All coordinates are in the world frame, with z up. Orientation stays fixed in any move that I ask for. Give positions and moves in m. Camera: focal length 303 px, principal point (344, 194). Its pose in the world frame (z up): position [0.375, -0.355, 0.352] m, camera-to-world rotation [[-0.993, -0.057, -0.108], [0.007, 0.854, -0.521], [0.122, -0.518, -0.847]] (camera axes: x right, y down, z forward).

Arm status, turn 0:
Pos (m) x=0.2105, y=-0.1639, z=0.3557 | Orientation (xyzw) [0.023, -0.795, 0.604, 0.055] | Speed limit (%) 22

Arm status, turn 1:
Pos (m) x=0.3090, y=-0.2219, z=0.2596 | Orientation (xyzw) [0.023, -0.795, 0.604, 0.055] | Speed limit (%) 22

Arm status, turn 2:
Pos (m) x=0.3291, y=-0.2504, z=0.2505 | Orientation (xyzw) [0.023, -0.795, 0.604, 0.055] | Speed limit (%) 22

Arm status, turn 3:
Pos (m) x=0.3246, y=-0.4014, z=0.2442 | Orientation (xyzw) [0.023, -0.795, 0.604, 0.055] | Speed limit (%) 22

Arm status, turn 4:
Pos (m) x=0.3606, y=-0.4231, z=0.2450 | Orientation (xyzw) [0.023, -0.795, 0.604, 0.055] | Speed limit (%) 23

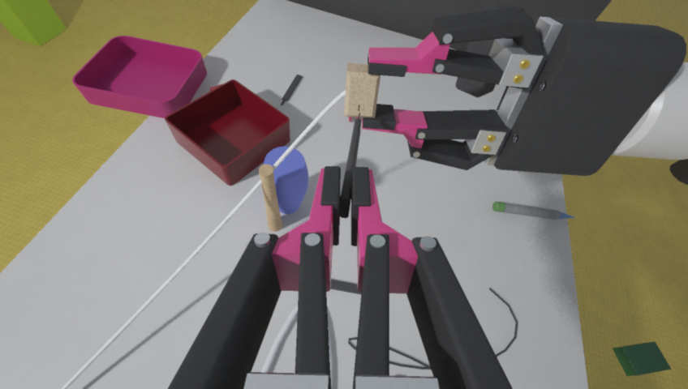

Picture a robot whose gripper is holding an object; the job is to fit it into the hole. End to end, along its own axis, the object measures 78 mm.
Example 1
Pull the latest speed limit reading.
23%
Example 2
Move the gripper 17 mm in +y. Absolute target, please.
x=0.3606, y=-0.4061, z=0.2450
